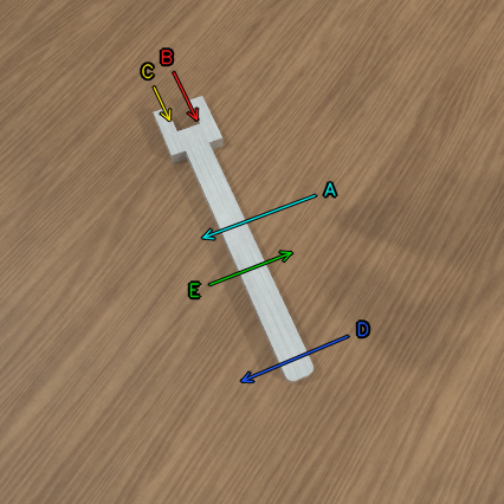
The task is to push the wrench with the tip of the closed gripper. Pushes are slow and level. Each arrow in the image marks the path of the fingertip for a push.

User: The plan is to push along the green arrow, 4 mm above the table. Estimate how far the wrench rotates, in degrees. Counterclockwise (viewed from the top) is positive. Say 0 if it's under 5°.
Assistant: 22

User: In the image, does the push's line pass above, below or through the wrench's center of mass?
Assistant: Below it

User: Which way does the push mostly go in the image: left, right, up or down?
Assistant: right

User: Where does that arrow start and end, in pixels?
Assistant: From (209, 284) to (290, 253)
